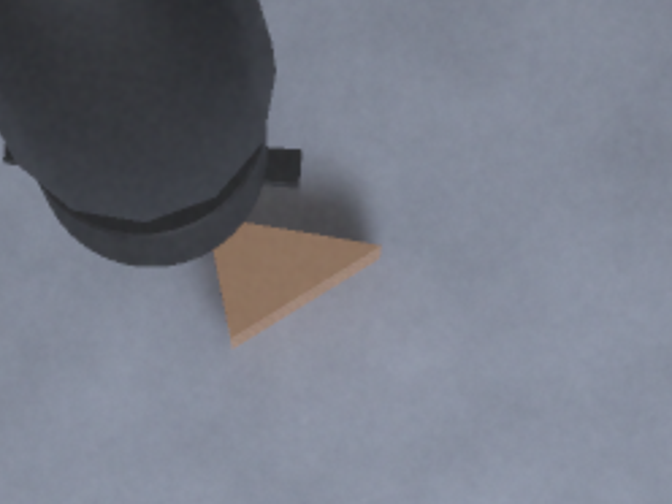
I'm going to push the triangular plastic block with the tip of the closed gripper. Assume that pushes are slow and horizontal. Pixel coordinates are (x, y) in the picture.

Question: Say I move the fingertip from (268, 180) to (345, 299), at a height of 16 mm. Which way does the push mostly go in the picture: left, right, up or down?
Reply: down

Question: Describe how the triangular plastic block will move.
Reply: It slides, and turns clockwise by about 40° (seen from above).
